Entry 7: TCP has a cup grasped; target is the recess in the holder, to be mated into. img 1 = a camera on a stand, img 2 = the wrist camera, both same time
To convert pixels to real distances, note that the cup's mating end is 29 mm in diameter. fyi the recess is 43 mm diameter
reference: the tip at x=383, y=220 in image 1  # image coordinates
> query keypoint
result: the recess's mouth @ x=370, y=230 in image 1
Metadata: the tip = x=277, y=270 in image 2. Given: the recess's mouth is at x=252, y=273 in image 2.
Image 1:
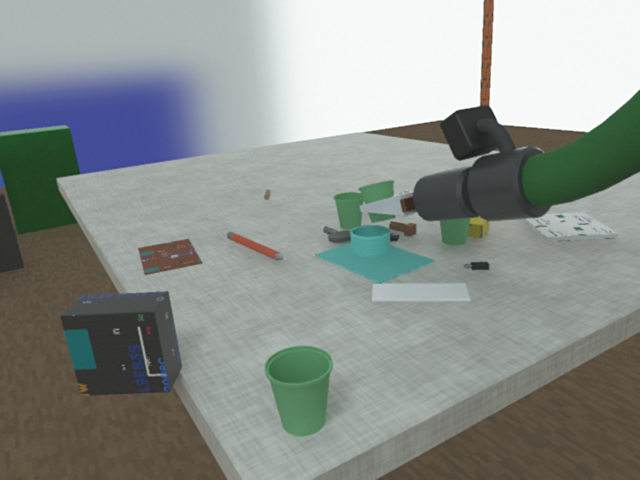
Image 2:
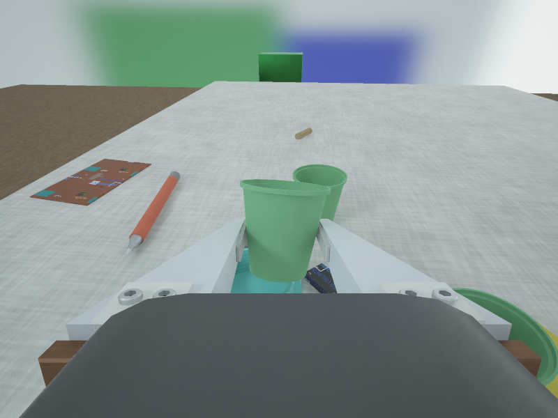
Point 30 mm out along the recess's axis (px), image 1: x=369, y=206
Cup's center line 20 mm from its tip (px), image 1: x=380, y=204
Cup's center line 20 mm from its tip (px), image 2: x=281, y=232
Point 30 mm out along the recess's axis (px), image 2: x=249, y=229
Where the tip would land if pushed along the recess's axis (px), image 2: x=277, y=285
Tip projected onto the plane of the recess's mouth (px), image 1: x=383, y=229
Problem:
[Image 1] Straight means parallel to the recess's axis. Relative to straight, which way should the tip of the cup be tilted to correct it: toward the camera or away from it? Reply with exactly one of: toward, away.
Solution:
away
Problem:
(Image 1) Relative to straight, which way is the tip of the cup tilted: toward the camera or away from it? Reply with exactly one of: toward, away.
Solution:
toward
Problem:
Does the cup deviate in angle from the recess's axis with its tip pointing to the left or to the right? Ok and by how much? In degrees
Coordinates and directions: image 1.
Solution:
Right, 10 degrees
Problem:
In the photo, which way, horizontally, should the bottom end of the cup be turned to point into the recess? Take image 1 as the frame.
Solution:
Left
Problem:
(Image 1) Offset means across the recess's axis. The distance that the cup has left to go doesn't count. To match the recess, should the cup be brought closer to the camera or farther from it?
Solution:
Closer
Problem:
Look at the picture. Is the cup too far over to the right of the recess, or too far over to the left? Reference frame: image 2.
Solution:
right
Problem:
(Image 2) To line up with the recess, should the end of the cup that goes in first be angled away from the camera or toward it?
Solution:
away
